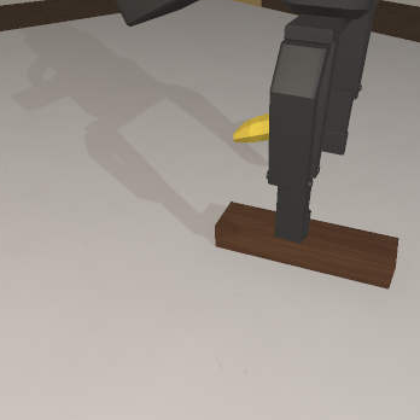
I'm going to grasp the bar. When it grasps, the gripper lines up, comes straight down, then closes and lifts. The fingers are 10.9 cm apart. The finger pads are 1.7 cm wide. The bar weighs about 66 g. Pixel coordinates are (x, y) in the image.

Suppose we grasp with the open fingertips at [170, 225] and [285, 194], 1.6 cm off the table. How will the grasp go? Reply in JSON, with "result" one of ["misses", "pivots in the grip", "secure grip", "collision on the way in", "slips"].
{"result": "slips"}
